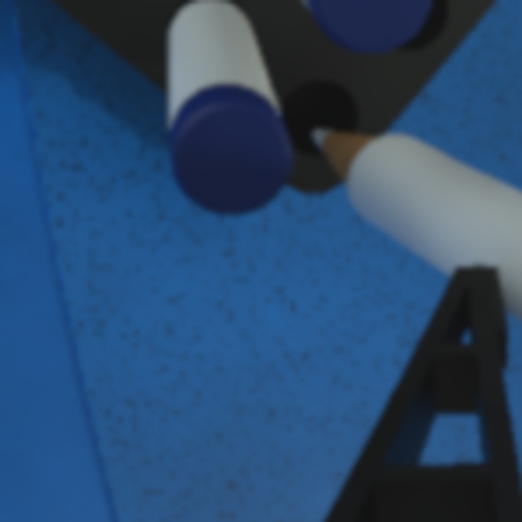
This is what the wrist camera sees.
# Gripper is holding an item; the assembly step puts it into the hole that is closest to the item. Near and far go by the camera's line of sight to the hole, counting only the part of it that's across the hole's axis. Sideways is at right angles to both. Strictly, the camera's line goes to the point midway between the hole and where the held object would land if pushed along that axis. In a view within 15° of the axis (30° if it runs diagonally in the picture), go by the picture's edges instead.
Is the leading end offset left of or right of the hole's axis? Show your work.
Leading end at (316,134), hole at (319,118)
Gap along the axis ≈ 12.1 mm
Pushed straight in, it lands at (309,119)
Its miss has a component of 8.8 px left
Scale that way ≈ 4.14 px/mm
Offset = 8.8 / 4.14 = 2.1 mm
Answer: Left
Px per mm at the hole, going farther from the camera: 3.9
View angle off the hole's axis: 18 degrees
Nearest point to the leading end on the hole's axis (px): (326,133)
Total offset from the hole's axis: 2.3 mm
